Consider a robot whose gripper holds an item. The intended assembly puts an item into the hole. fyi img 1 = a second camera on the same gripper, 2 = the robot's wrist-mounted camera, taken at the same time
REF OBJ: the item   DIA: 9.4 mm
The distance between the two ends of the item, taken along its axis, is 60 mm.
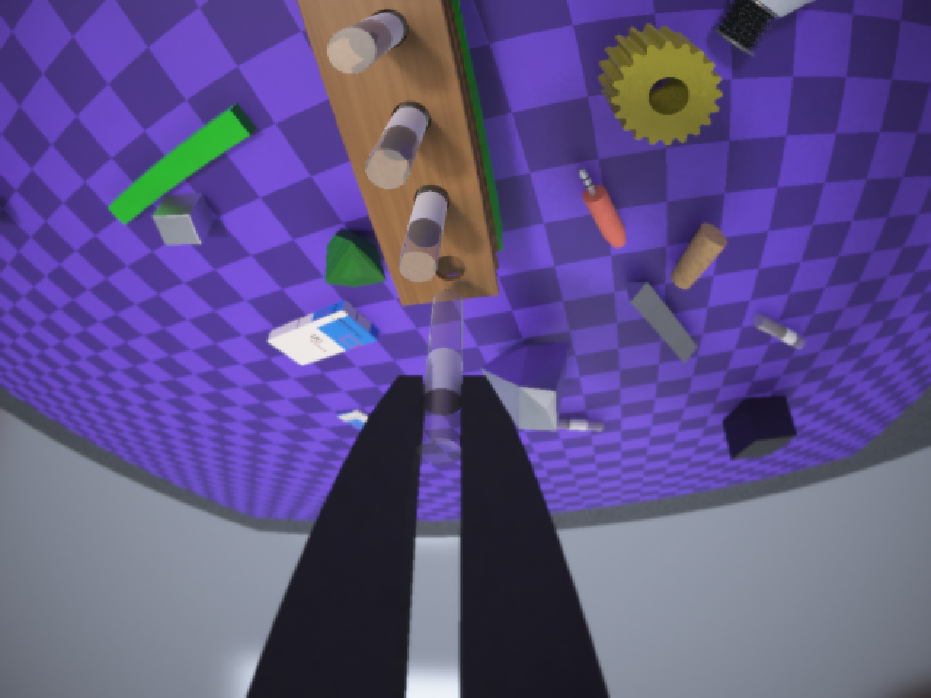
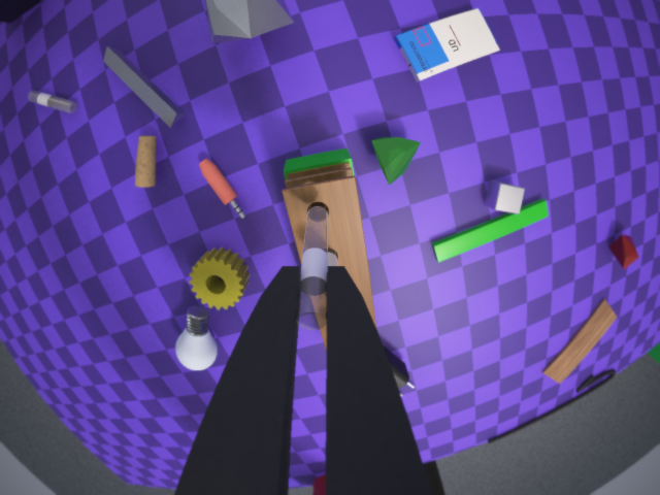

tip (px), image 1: [447, 300]
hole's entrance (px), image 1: [449, 268]
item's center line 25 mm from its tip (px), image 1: [445, 349]
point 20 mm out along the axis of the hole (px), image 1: [444, 309]
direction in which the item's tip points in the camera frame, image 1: [0.00, -0.62, 0.78]
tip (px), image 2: [317, 214]
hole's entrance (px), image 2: [317, 212]
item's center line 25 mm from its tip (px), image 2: [315, 249]
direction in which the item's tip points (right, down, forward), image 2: [0.00, -0.62, 0.78]
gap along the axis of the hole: 11.7 mm
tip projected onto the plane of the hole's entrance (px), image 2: [317, 204]
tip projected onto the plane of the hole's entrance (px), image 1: [450, 277]
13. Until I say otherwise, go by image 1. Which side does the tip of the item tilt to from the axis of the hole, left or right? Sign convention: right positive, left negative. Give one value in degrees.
-1
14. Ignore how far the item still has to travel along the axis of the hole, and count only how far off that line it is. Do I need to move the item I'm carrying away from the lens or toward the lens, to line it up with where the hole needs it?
I need to move it toward the lens.
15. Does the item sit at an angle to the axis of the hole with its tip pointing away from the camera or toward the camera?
away
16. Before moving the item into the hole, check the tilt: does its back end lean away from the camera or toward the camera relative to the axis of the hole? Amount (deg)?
9 degrees toward
